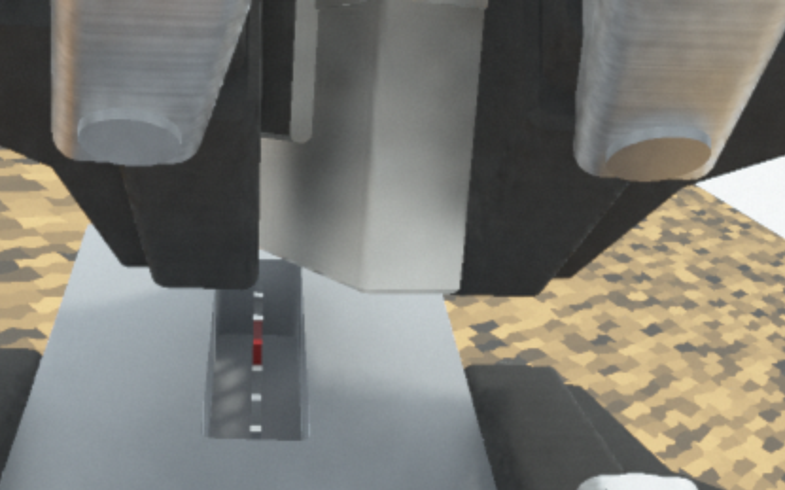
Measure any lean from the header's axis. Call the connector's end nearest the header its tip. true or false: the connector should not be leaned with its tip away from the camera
false
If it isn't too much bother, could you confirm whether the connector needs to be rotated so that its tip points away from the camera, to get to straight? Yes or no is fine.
Yes
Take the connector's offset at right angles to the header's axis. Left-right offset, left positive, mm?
-4.8 mm
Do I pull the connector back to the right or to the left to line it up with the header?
left
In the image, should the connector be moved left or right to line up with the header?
Left
